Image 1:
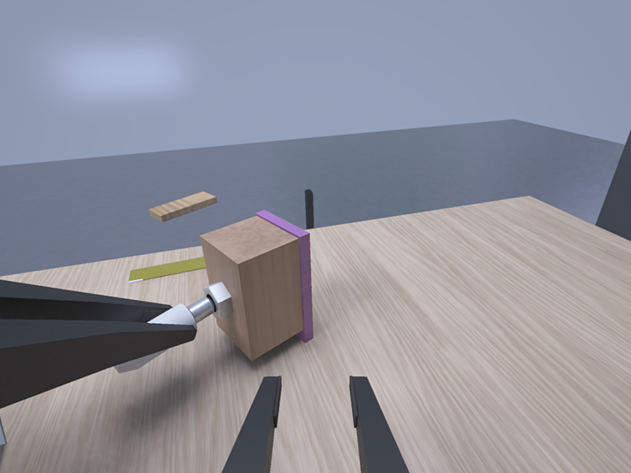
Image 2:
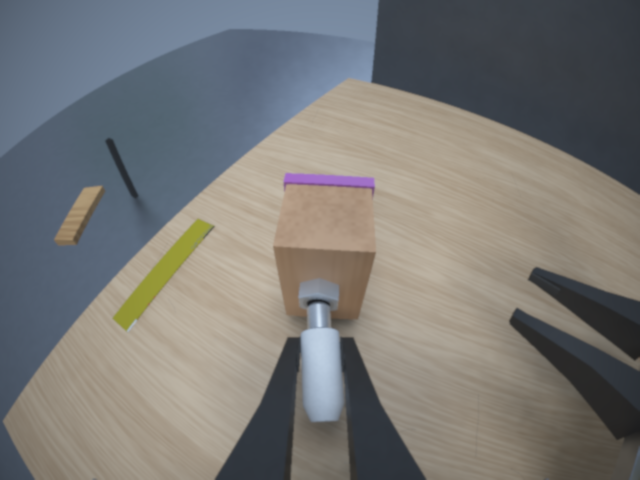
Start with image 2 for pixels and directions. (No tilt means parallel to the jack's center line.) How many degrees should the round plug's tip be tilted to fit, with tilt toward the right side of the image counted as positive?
7°
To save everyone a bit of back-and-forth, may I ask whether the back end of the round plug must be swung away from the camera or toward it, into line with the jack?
Toward
